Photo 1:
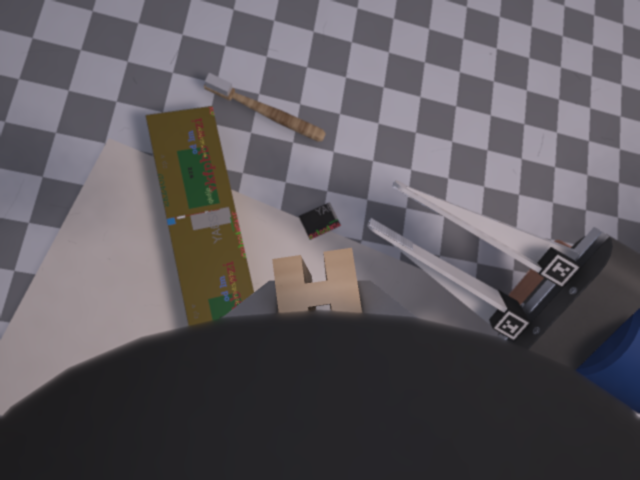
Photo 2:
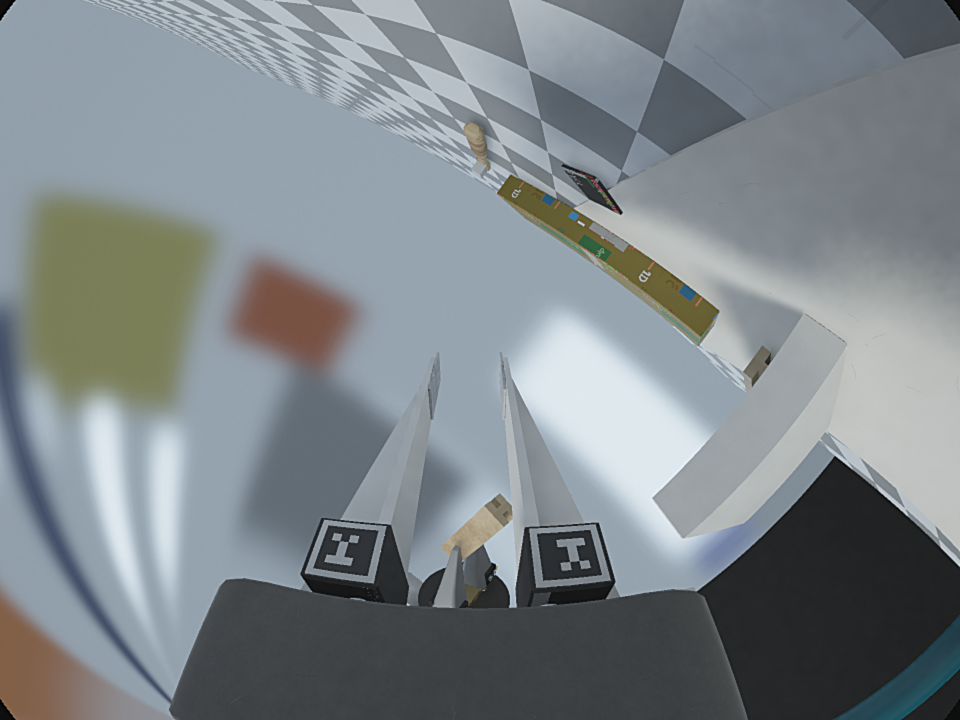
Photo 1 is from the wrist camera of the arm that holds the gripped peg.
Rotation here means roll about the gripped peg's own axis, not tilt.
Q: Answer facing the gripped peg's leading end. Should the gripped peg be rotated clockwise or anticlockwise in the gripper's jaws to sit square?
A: anticlockwise
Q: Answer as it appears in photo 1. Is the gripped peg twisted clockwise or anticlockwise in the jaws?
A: anticlockwise
